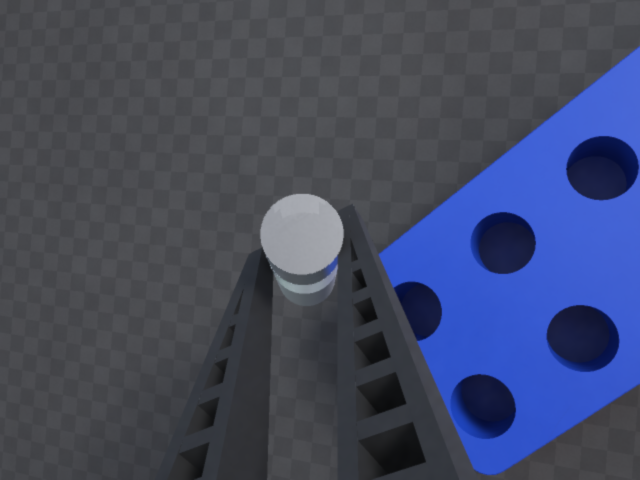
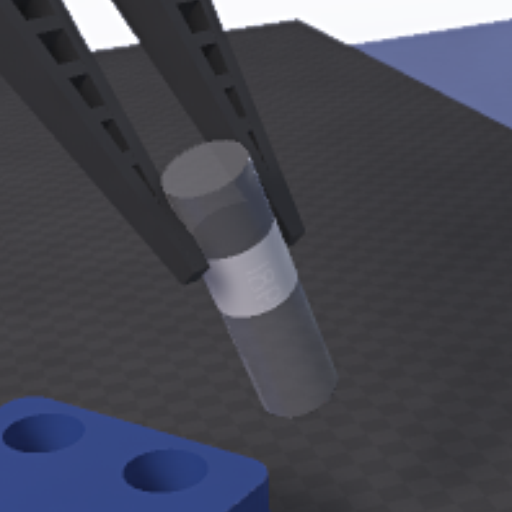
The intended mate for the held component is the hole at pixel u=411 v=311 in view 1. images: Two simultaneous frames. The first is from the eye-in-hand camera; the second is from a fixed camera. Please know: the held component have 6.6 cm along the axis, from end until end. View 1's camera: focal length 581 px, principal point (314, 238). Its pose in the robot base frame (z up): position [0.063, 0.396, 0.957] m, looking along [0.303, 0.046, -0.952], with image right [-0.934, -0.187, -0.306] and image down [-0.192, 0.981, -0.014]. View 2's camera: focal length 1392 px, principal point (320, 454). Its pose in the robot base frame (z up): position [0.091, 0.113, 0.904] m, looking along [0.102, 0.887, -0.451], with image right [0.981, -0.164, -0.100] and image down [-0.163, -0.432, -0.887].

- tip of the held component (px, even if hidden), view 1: (306, 278)
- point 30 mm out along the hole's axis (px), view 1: (391, 313)
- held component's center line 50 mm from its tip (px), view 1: (303, 247)
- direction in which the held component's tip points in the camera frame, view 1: [0.00, 0.22, 0.97]
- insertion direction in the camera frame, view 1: [0.36, 0.09, 0.93]
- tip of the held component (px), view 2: (300, 390)
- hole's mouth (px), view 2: (165, 470)
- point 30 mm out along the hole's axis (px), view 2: (156, 361)
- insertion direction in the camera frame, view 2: [0.01, 0.87, 0.50]
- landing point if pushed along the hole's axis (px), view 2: (302, 465)
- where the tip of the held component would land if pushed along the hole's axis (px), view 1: (327, 279)

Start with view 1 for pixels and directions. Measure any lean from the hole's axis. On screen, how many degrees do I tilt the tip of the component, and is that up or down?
7°, up

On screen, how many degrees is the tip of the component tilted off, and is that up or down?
7°, down

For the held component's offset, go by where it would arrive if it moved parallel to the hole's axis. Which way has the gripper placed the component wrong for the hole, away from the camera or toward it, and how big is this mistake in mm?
Away from the camera, 32 mm.

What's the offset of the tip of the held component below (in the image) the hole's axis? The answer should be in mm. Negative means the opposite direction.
-11

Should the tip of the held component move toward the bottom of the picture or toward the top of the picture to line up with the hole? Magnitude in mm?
down, 11 mm

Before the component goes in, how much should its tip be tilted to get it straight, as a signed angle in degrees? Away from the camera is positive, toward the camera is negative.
-21°

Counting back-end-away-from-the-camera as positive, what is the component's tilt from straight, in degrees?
-21 degrees
